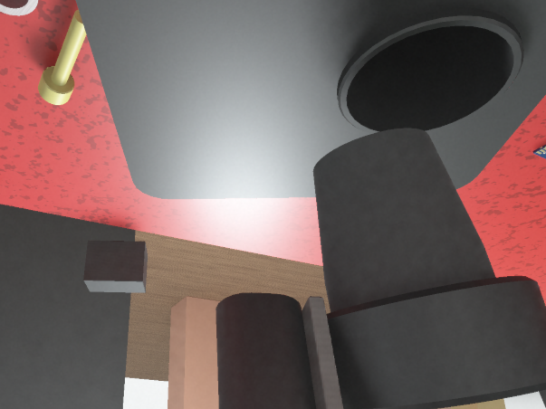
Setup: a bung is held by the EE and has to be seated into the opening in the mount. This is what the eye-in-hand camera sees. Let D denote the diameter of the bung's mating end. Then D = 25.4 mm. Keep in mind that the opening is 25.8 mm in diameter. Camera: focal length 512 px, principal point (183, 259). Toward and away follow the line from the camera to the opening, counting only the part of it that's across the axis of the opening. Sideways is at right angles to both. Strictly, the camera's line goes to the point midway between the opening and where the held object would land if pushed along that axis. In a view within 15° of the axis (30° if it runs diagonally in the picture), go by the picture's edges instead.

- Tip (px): (369, 157)
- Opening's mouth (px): (425, 87)
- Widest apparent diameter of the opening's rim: 174 px
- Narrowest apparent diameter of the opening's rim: 96 px
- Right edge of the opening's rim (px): (513, 63)
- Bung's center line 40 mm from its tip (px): (433, 384)
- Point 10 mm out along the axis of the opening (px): (435, 135)
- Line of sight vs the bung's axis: 70°
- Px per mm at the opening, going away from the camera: 3.8
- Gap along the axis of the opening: 8.5 mm
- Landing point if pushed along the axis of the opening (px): (364, 118)
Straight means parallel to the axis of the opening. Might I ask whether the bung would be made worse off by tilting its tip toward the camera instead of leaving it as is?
Yes
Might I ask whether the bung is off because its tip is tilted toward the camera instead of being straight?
Yes
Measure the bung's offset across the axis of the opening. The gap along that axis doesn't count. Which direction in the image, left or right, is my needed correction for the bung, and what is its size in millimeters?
Right, 10.6 mm
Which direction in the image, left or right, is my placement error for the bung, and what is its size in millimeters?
Left, 10.6 mm
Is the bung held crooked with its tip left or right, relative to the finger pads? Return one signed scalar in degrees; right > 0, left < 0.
-12
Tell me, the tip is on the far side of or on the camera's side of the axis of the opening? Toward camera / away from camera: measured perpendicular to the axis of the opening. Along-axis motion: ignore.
Far side
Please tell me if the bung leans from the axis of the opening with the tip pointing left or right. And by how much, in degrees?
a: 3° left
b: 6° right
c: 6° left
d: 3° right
c
